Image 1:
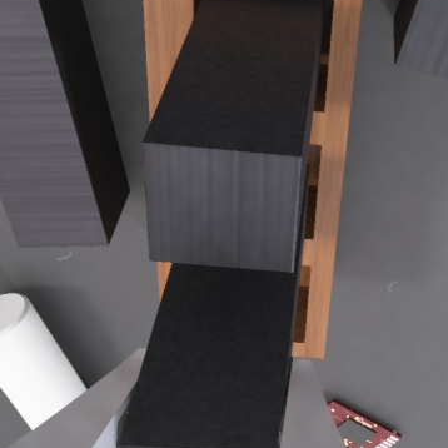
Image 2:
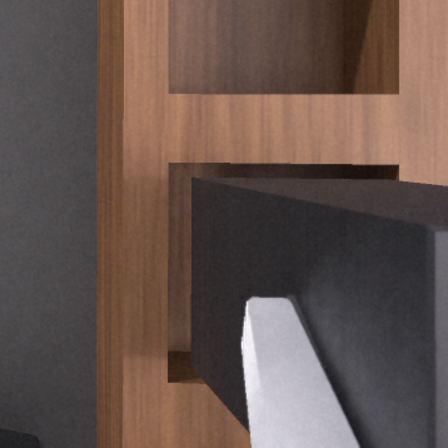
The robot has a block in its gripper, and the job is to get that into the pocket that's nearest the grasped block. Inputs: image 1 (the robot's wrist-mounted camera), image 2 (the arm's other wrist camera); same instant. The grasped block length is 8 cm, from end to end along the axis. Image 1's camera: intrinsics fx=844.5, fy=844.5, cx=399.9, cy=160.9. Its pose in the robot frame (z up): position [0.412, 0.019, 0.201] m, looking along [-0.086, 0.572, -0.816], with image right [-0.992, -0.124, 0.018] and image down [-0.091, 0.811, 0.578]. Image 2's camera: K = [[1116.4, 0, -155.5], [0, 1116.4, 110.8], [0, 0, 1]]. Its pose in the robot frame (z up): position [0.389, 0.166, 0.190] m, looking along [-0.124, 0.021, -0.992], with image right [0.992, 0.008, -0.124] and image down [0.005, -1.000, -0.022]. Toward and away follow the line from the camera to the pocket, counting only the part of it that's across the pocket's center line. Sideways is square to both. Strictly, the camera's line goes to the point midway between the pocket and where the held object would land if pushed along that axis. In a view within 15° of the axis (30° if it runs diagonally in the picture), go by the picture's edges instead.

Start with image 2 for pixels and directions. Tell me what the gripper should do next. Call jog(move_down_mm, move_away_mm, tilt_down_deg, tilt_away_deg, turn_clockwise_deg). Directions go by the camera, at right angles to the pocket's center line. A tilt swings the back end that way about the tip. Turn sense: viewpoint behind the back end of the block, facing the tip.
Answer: jog(0.5, 0.3, 0, 0, 0)
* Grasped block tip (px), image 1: (255, 199)
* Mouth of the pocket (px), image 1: (257, 189)
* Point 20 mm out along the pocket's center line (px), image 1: (246, 242)
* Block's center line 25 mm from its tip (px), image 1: (242, 270)
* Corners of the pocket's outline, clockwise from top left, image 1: (195, 133), (321, 145), (313, 239), (197, 229)
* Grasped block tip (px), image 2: (288, 273)
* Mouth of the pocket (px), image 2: (282, 274)
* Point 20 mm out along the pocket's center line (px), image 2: (328, 296)
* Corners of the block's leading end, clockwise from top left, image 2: (190, 177), (388, 179), (389, 372), (190, 366)
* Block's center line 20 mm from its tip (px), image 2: (336, 295)
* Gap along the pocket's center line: 4 mm
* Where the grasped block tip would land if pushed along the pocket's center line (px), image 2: (281, 270)
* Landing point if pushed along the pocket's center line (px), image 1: (257, 190)
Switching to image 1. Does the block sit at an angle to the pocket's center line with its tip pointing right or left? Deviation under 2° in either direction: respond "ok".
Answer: ok
